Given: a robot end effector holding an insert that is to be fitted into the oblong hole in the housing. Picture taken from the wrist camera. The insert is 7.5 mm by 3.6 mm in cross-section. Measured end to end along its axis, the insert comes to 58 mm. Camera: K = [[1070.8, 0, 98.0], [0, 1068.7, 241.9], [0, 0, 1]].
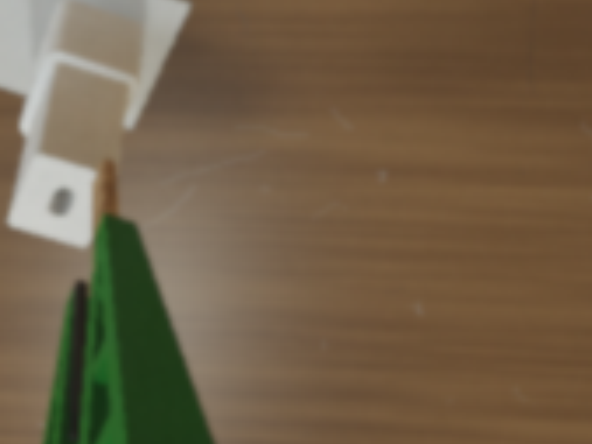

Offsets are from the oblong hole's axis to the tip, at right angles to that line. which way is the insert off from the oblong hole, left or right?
right
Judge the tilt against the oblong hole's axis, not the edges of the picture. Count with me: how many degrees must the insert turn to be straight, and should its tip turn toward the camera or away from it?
16.4 degrees, toward the camera.
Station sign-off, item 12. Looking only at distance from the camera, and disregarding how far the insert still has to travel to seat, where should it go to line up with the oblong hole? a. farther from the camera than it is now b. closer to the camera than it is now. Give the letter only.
a
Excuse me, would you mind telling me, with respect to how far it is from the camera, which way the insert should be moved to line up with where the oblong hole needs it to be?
Farther from the camera
